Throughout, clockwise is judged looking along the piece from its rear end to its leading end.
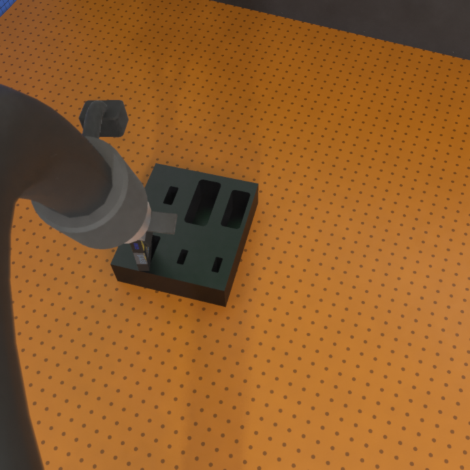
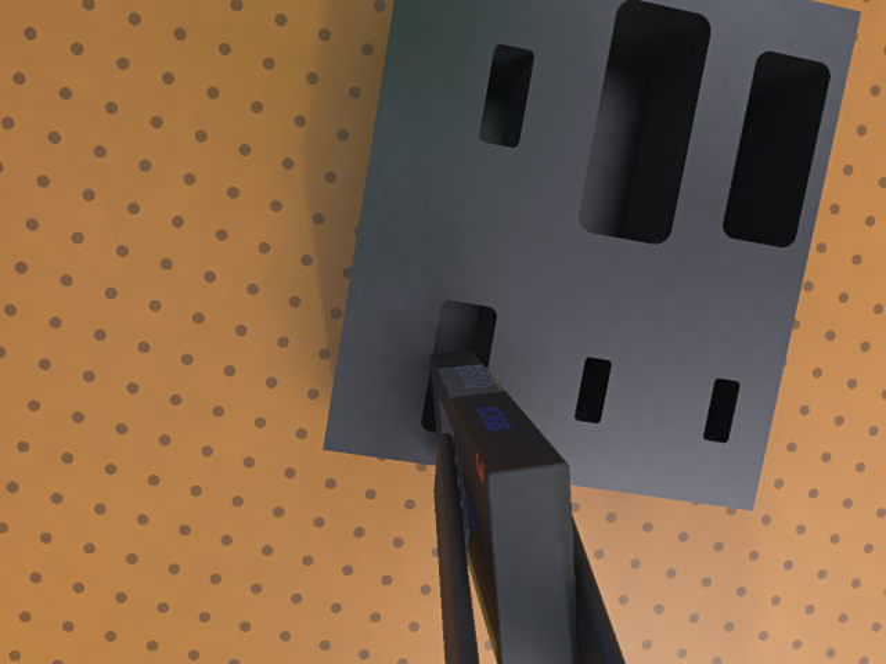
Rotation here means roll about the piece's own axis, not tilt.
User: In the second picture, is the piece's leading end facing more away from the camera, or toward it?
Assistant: away
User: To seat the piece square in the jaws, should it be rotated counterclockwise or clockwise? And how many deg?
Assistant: clockwise, 8°
